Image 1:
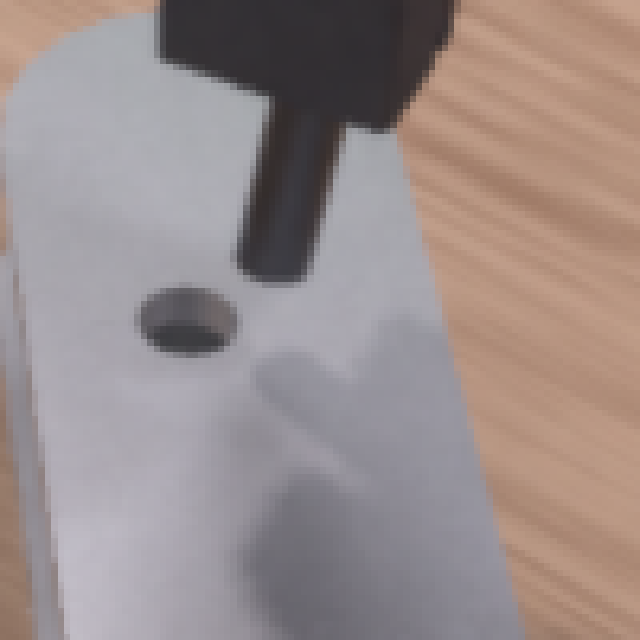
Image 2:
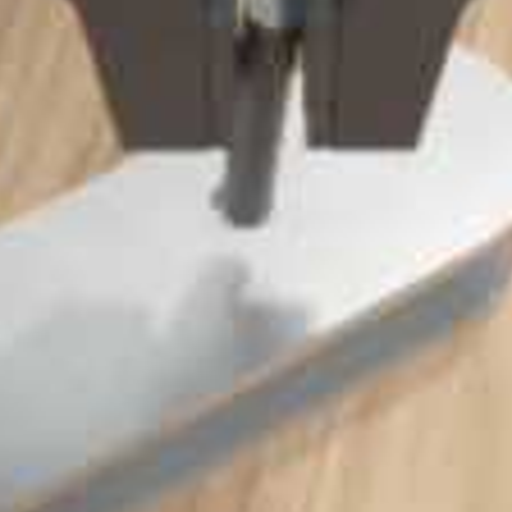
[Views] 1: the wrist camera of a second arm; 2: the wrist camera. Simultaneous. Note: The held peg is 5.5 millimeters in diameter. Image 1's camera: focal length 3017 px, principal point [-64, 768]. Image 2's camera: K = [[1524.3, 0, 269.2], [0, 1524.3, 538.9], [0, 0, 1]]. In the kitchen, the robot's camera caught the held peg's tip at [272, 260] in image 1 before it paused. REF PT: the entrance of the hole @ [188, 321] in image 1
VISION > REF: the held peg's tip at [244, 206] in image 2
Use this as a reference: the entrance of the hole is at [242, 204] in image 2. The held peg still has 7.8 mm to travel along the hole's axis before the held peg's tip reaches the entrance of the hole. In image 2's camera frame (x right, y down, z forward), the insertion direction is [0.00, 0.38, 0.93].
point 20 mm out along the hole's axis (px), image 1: [208, 99]
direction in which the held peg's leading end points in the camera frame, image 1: [-0.10, 0.66, 0.75]
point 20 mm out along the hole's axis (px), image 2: [238, 86]
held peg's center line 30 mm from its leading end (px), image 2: [272, 24]
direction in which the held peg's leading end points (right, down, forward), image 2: [-0.09, 0.31, 0.94]
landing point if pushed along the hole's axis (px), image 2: [245, 247]
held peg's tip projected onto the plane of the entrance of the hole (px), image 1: [262, 343]
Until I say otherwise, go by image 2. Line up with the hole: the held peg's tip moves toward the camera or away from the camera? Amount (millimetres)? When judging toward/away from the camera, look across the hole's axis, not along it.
away, 5.7 mm
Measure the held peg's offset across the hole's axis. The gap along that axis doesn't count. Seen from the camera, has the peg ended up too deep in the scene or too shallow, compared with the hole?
Too shallow
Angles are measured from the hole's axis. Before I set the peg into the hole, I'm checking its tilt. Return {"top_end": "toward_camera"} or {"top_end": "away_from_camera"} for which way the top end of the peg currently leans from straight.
{"top_end": "toward_camera"}
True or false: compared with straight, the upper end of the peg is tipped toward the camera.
True
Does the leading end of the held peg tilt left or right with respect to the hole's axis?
left
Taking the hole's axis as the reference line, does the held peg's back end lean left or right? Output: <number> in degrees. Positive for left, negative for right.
-5
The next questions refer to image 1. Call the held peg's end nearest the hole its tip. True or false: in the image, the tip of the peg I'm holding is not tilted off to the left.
False
